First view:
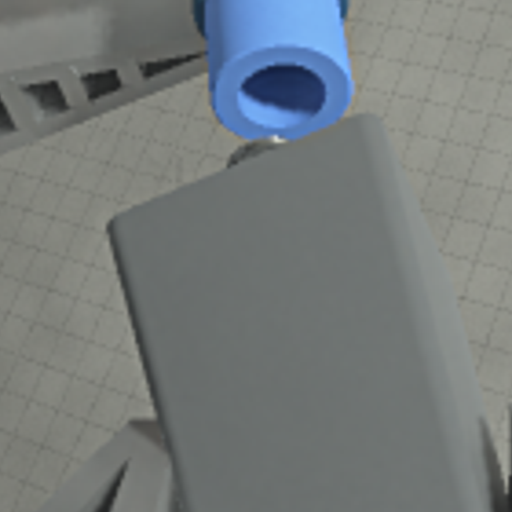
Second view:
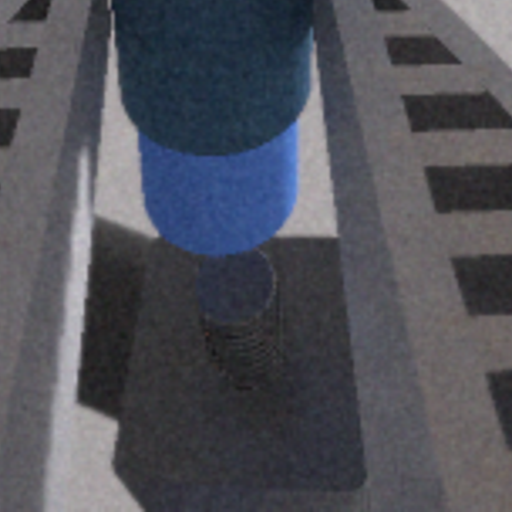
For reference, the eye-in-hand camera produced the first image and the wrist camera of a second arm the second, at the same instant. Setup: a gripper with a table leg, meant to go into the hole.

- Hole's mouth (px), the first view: [282, 96]
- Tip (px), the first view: [266, 167]
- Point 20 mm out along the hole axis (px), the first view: [297, 221]
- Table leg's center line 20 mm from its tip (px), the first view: [298, 290]
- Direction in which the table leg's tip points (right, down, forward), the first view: [-0.26, -0.61, 0.75]
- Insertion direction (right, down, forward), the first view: [-0.16, -0.71, 0.68]
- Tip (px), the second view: [234, 282]
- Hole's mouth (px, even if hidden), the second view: [220, 189]
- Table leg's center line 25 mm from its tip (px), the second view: [259, 390]
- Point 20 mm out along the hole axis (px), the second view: [225, 306]
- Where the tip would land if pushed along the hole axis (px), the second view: [231, 208]
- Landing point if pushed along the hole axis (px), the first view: [258, 94]
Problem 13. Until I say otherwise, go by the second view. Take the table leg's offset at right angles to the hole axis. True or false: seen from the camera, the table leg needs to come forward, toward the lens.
False
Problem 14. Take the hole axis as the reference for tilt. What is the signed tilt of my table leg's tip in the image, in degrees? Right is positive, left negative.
-6°
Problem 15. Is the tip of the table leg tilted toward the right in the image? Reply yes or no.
no
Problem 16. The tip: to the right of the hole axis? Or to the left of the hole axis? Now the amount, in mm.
1.1 mm right
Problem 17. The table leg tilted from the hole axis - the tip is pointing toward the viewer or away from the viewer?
Toward
